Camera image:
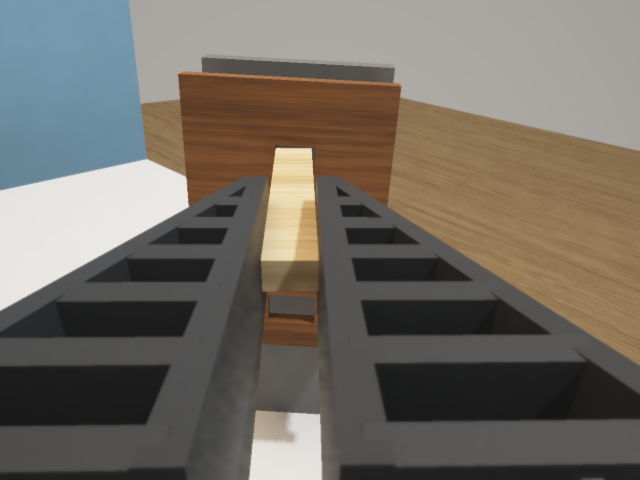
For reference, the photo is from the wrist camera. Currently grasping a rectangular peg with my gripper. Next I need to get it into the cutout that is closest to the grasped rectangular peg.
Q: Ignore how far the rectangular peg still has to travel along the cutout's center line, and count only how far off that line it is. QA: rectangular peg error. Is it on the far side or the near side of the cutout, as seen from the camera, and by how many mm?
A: Near side, 1.0 mm

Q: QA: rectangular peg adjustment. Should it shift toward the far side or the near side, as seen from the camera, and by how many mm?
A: Far side, 1.0 mm

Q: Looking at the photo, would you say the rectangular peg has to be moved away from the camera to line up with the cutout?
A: Yes

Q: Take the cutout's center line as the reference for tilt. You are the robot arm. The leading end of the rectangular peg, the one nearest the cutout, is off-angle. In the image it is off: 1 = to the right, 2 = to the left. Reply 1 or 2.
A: 2
